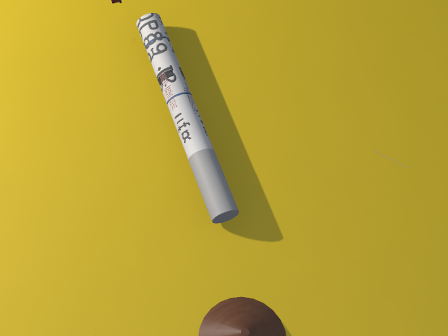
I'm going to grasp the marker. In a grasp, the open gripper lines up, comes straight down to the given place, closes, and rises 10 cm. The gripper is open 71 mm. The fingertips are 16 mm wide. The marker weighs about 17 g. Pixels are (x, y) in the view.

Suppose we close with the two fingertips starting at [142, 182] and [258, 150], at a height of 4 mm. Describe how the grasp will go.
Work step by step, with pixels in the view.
Way in: clear.
The fingers overlap it by 12 mm from their tips.
Width at the pads: 15 mm
Once gripped, the pads press on it head-on.
Weight: about 17 g
Center of mass: [184, 113], 32 mm horizontally from the middle of where it's gripped
The pads can hold that.
Answer: It's held firmly, and lifts cleanly.
